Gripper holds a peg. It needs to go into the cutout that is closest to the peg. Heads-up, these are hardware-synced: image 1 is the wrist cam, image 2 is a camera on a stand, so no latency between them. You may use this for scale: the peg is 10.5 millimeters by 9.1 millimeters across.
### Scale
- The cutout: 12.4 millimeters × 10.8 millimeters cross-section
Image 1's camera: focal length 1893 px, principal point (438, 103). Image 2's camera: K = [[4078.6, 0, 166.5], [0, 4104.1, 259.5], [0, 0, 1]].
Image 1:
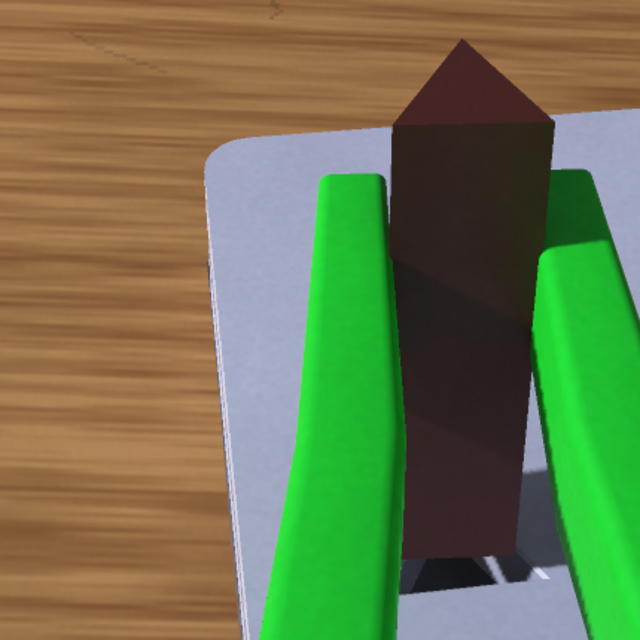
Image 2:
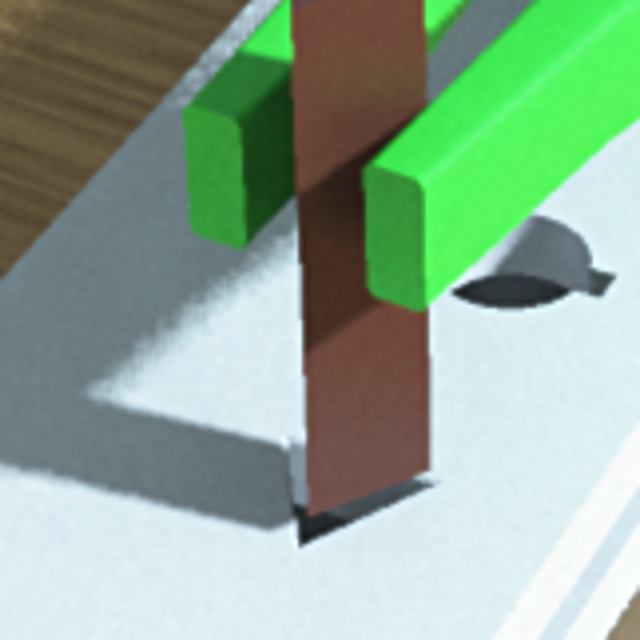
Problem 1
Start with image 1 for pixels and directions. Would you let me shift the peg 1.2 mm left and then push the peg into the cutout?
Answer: No. That move goes the wrong way. Turn the peg 5° counterclockwise, as seen from its back end. Shift the peg 1.2 mm right. Then slide it straight in.
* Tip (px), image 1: (445, 527)
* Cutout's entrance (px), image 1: (458, 548)
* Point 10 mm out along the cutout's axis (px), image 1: (463, 466)
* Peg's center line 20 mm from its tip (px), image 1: (455, 352)
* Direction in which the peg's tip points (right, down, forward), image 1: [-0.03, 0.78, 0.63]
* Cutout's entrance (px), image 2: (340, 487)
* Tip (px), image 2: (350, 471)
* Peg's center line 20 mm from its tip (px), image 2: (344, 253)
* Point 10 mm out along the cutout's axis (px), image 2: (337, 382)
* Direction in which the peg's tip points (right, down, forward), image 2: [0.05, 0.80, 0.60]
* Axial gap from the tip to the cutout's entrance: 2.3 mm
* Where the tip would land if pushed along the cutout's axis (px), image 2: (351, 495)
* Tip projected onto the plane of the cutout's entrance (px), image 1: (444, 545)
